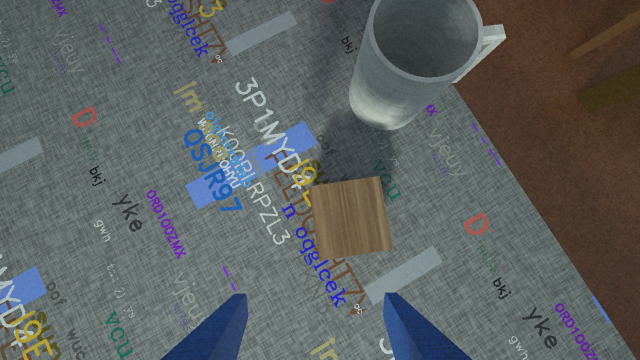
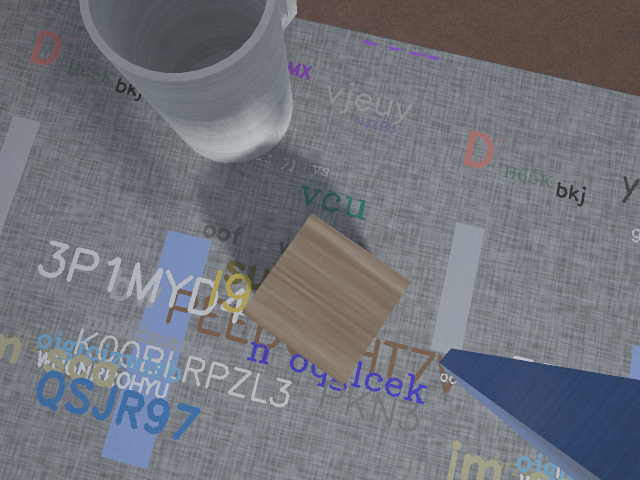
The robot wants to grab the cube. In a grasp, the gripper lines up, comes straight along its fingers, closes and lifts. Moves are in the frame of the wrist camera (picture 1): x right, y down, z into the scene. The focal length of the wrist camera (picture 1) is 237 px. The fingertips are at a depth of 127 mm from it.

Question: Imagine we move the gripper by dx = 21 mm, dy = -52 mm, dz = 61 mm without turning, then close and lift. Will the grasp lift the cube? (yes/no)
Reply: yes
